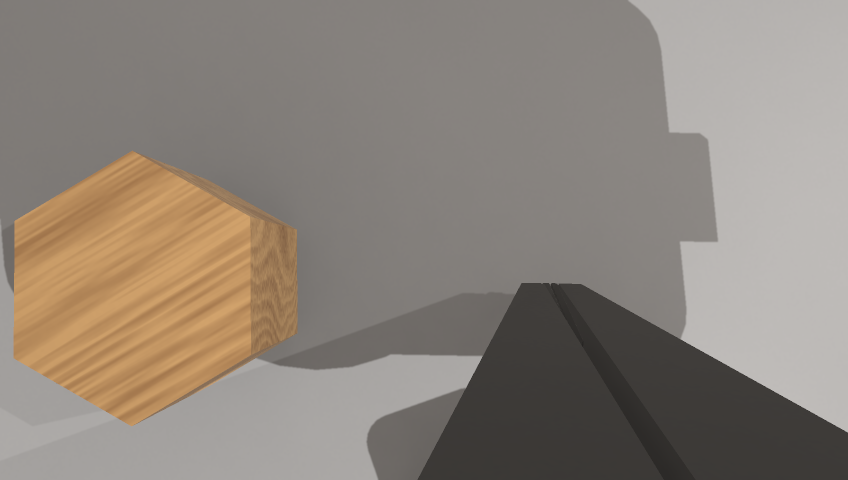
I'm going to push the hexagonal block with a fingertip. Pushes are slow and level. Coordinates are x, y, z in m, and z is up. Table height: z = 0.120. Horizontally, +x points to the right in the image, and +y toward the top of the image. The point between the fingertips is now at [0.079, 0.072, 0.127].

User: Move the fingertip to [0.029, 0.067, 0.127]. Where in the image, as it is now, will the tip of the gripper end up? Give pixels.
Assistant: [264, 338]

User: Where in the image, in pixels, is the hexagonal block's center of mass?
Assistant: [175, 284]

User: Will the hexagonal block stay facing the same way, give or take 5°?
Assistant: No
